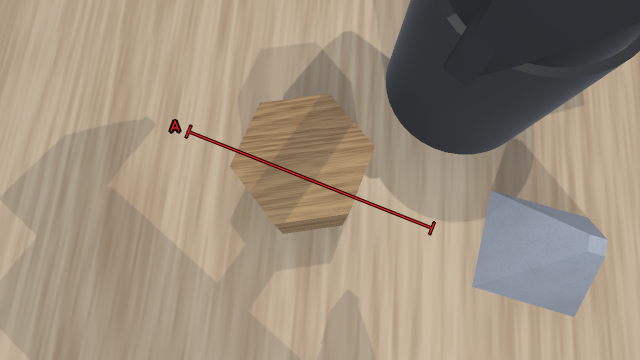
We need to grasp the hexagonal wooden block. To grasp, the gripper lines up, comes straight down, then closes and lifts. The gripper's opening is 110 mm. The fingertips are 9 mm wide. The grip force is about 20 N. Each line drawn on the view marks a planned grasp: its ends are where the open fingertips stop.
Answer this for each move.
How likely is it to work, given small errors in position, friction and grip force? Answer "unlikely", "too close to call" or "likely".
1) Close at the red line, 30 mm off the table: likely
